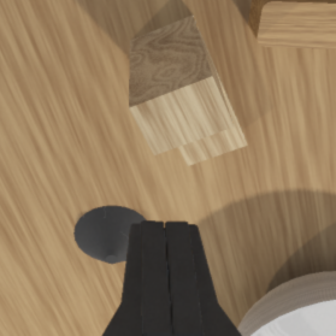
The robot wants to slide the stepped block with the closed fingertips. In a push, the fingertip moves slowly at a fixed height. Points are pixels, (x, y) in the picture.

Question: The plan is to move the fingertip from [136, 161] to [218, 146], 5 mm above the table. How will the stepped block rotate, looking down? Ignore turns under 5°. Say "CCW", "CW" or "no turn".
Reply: CCW
